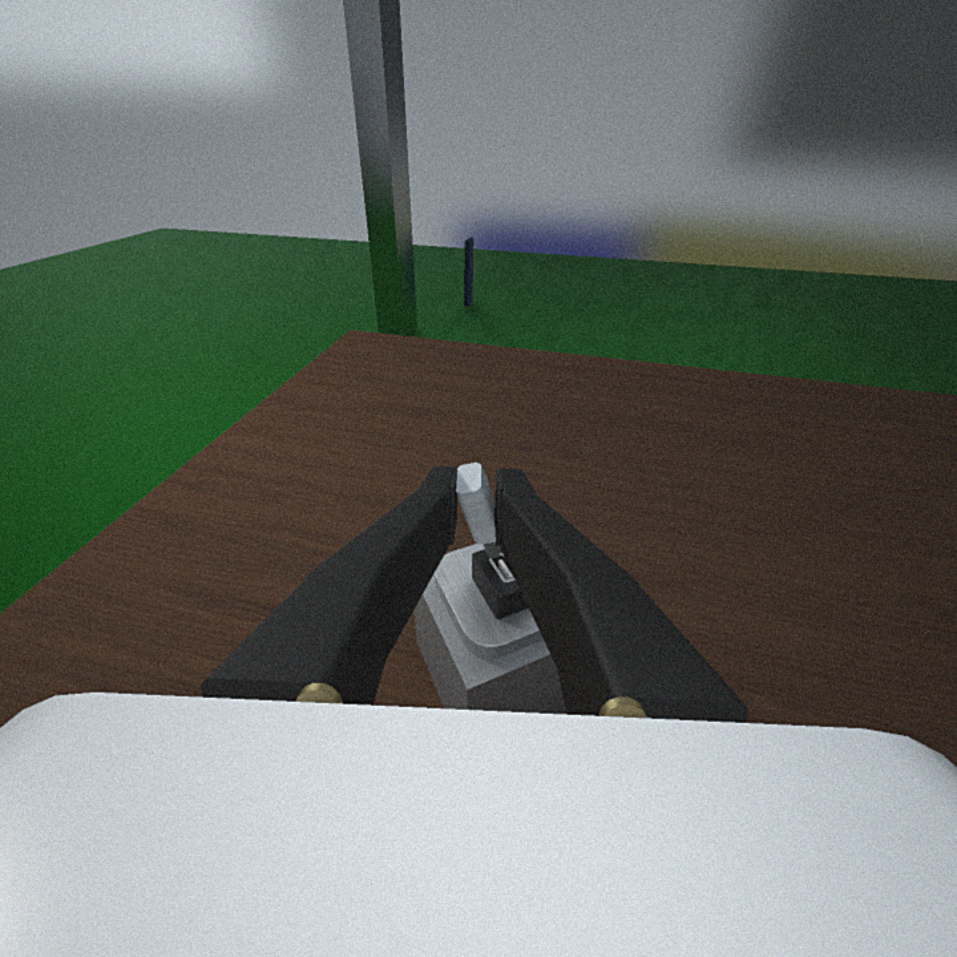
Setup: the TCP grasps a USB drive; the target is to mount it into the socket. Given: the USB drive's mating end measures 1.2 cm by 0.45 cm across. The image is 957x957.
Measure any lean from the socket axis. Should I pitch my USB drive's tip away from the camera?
No.
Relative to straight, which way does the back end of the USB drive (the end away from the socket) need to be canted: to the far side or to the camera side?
Far side
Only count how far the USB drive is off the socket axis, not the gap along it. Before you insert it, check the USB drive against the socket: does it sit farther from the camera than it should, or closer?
Farther
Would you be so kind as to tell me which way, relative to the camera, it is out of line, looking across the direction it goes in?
Away from the camera
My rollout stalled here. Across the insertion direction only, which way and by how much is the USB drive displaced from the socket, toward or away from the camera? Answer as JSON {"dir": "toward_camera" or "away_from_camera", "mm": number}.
{"dir": "away_from_camera", "mm": 6.3}
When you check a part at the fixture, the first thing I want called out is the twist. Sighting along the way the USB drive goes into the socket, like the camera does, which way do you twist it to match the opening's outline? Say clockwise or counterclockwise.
counterclockwise
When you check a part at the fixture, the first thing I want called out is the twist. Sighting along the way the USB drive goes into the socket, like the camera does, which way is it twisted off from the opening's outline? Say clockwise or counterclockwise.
clockwise
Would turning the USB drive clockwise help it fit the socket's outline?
No.
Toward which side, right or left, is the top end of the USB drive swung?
left
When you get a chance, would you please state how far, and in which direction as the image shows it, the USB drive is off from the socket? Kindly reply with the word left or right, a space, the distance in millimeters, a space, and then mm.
left 4.7 mm
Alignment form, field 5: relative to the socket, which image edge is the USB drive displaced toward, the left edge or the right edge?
Left edge
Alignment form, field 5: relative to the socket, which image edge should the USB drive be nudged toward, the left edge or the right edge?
Right edge
